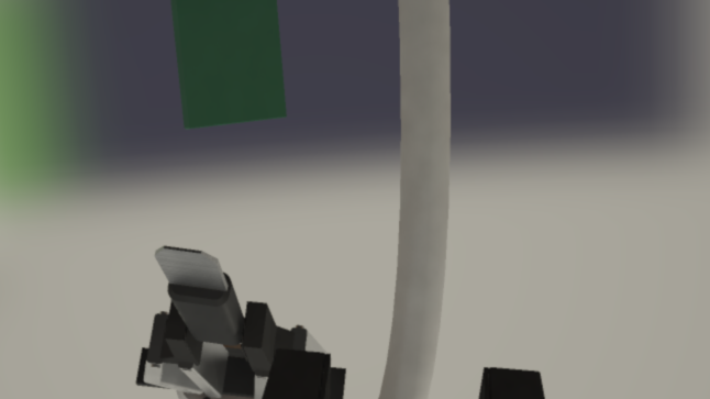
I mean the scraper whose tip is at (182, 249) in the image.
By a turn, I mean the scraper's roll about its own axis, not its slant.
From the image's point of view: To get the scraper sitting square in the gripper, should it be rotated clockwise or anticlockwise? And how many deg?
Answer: anticlockwise, 2 degrees
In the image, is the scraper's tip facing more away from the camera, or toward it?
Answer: toward
